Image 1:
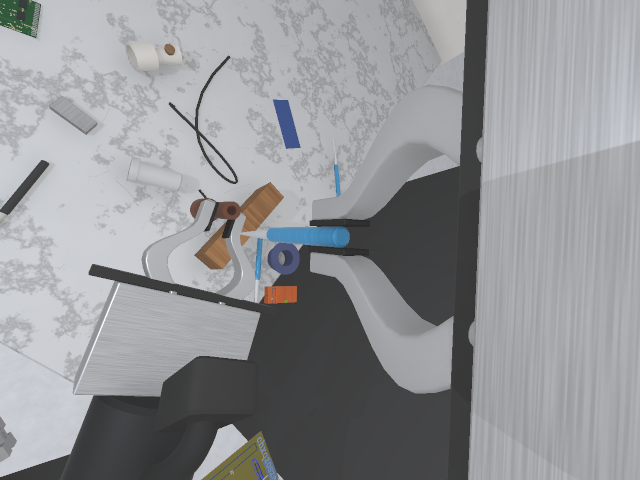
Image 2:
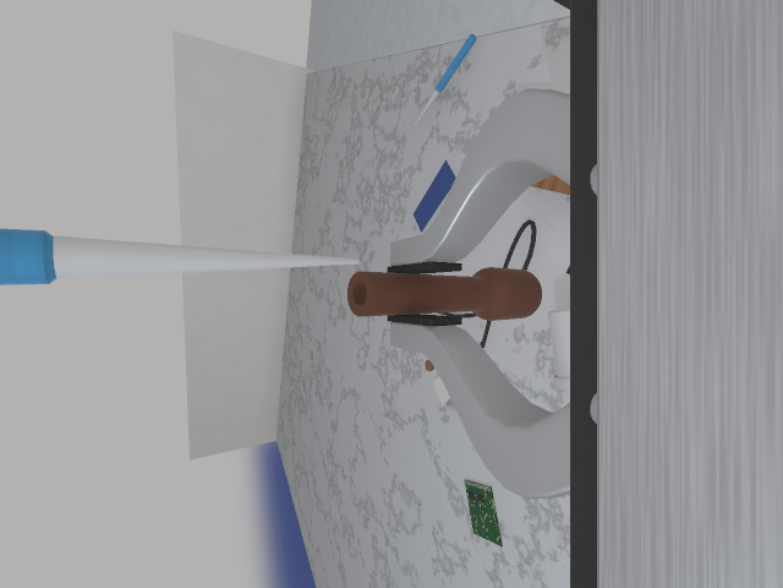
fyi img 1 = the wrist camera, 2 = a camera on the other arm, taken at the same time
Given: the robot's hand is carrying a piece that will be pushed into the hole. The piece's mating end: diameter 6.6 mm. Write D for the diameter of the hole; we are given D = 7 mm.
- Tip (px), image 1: (240, 233)
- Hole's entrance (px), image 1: (231, 210)
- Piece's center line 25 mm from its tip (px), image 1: (253, 234)
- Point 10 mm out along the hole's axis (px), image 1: (236, 210)
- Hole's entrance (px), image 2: (359, 293)
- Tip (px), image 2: (357, 261)
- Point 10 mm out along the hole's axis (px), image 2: (329, 293)
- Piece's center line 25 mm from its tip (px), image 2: (251, 260)
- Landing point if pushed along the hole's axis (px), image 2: (390, 263)
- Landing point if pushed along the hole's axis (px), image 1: (235, 232)

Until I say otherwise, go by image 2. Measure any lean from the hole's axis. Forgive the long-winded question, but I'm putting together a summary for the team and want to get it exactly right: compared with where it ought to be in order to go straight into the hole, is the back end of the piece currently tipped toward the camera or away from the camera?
Away

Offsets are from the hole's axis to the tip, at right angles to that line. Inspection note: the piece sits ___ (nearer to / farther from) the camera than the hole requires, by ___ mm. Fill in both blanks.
Nearer to, 14 mm

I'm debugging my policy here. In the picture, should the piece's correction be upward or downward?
Downward

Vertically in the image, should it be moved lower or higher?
Lower

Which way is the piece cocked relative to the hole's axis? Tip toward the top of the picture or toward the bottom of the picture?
Up
